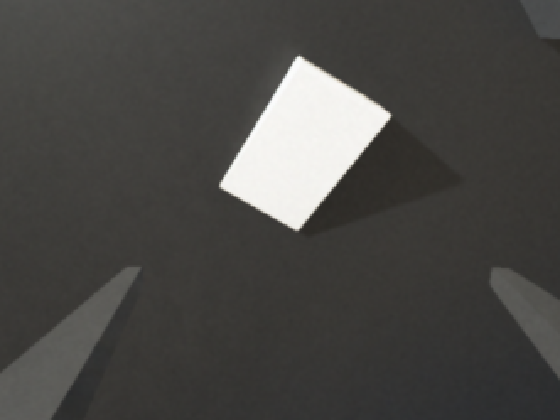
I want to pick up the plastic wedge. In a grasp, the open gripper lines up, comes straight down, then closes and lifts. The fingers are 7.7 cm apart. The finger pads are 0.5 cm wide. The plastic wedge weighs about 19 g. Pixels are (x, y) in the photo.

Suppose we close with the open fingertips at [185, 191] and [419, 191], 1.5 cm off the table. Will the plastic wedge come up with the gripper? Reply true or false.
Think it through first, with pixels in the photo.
Way in: clear.
Between the pads: nothing. They close 0.4 cm short of it.
Answer: false
